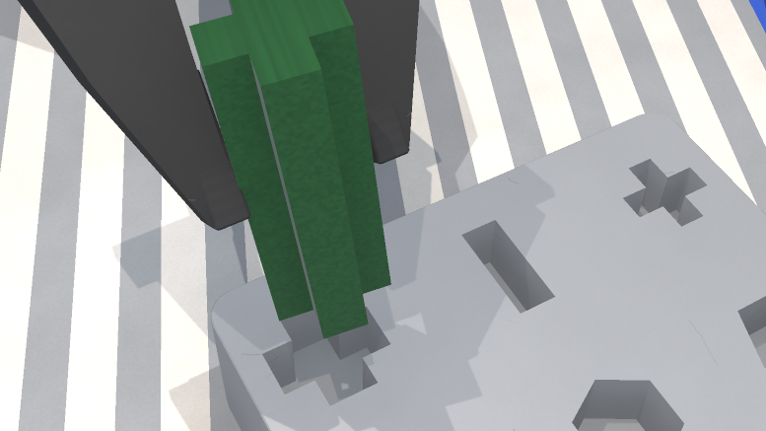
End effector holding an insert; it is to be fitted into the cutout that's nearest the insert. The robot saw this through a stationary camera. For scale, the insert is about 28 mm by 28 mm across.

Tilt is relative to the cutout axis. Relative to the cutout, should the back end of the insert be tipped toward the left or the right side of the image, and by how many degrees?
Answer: Toward the right side, 5 degrees

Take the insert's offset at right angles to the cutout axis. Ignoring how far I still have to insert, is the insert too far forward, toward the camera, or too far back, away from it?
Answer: It's too far forward.

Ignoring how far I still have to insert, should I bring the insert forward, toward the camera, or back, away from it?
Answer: I should bring it back.

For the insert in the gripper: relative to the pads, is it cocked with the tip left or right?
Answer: Right

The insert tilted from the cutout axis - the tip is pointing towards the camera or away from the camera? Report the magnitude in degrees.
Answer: Away, 2°

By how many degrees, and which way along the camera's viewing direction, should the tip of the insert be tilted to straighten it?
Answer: 2° toward the camera

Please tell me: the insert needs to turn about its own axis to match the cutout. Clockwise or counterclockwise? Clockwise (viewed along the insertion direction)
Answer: Counterclockwise

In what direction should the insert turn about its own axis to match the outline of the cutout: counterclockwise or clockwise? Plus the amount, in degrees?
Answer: Counterclockwise, 11°

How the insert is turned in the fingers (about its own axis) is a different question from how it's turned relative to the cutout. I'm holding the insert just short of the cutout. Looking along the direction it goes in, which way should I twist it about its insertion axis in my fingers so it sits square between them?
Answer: Counterclockwise

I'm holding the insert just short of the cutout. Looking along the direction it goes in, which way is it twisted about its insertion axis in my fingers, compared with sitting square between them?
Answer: Clockwise
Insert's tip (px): (329, 284)
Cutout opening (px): (326, 349)
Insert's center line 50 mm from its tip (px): (299, 153)
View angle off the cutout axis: 32°
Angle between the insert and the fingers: 39°
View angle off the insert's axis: 34°
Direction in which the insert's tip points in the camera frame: [0.04, 0.62, 0.78]
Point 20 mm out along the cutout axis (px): (324, 305)
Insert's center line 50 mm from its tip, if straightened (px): (321, 144)
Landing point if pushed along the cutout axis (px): (332, 350)
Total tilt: 6°
